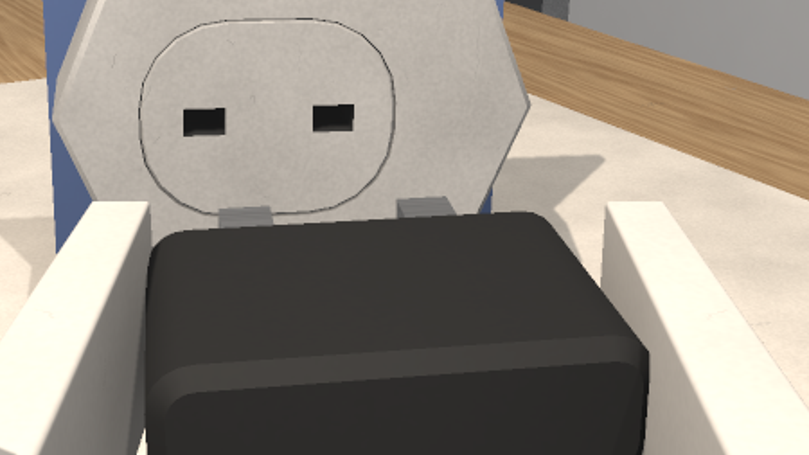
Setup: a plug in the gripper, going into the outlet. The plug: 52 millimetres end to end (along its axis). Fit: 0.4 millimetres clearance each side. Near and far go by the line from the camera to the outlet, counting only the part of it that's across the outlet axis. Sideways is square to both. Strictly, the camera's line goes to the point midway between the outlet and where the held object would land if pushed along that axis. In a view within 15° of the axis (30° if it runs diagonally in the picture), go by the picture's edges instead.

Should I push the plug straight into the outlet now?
Not yet. Move the plug 0.003 m left and 0.006 m to the far side. Then guide it straight in.
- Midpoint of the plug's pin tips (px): x=333, y=216
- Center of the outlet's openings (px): x=269, y=120
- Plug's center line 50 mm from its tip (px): x=405, y=422
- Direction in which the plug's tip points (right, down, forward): [-0.15, -0.32, 0.94]
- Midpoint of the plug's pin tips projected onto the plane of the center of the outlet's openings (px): x=272, y=81
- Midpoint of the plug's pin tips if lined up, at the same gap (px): x=328, y=267
